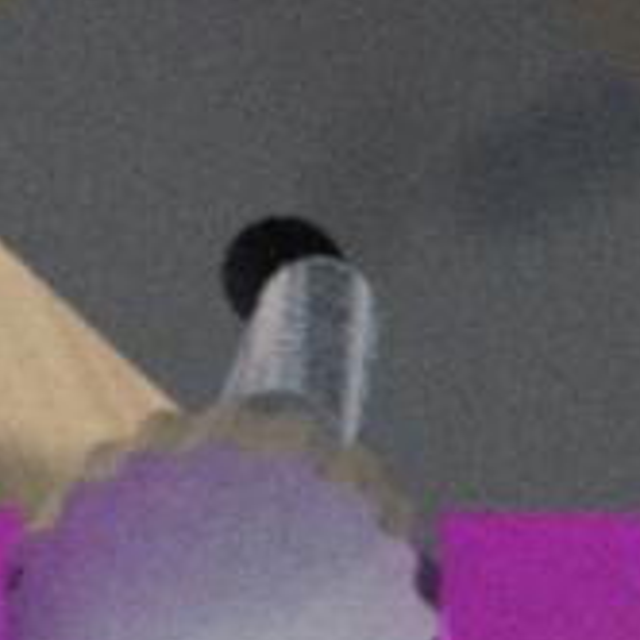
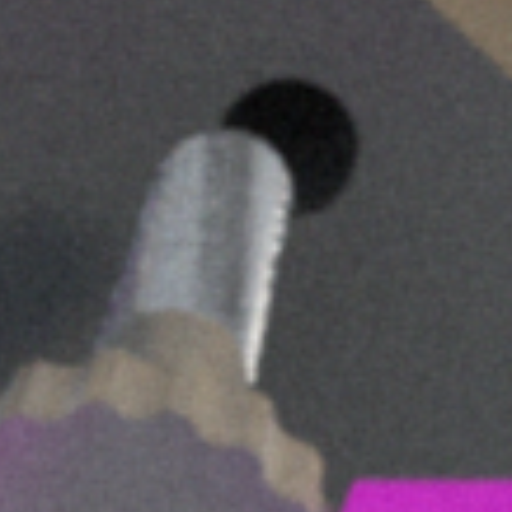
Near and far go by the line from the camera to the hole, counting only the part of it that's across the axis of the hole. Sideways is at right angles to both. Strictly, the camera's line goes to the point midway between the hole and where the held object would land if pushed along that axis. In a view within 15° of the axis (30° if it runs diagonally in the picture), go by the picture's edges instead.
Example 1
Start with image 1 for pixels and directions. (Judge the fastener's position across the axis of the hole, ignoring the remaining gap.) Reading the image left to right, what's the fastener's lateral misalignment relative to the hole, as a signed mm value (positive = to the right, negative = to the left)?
+2 mm
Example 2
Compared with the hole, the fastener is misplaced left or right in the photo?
Right
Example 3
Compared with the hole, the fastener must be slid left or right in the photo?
Left
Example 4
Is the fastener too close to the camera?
Yes.
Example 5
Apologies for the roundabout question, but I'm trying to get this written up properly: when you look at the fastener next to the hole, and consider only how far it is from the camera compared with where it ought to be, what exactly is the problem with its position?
It's too close to the camera
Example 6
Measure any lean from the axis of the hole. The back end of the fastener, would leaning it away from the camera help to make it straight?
Yes
